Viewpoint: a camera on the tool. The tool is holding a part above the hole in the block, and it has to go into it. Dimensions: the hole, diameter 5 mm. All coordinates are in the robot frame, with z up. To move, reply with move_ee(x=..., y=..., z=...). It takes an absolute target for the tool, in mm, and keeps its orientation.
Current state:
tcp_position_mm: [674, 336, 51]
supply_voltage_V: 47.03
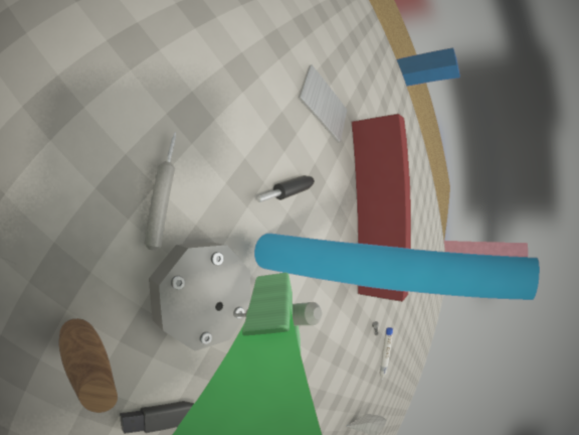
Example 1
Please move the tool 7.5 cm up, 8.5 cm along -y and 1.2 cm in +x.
move_ee(x=686, y=251, z=126)
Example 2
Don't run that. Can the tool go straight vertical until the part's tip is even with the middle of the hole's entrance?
move_ee(x=674, y=336, z=43)
